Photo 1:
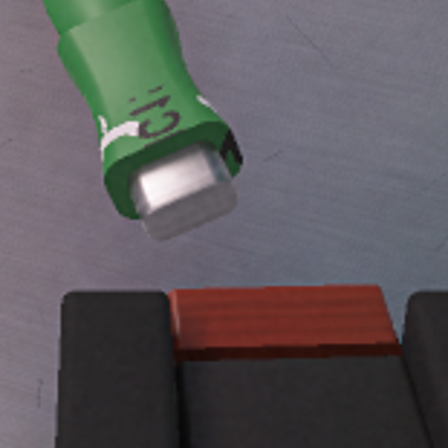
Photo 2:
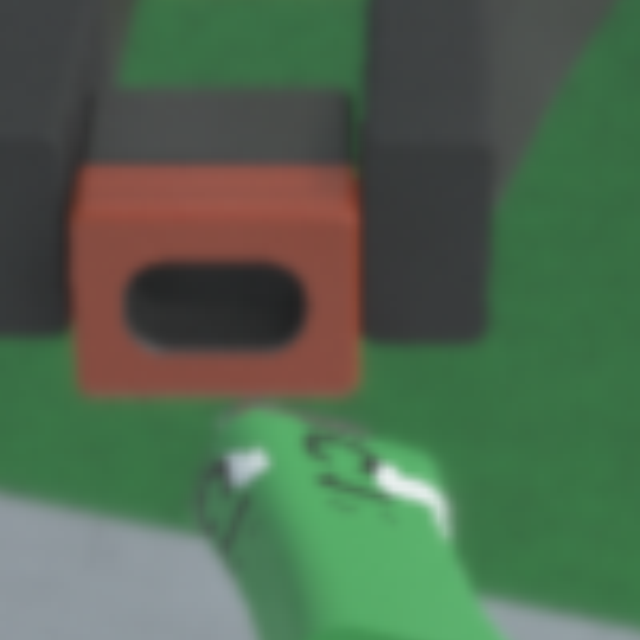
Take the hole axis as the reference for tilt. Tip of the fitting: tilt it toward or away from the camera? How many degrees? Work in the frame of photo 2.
Toward, 3°
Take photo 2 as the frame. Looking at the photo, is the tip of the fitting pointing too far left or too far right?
It's pointing too far left.
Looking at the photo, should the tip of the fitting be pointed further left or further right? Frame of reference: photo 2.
It should be pointed further right.
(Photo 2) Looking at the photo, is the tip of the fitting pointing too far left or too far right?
It's pointing too far left.
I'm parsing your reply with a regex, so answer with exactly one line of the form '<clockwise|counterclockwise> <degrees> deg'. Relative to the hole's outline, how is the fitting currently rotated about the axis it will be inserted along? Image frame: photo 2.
clockwise 21 deg
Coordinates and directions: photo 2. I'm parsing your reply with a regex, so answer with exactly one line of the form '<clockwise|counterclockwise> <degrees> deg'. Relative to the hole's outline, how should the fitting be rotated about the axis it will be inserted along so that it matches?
counterclockwise 21 deg
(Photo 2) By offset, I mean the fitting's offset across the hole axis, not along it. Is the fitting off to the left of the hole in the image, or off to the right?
It's off to the right.
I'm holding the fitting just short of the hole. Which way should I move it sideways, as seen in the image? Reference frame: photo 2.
Left.
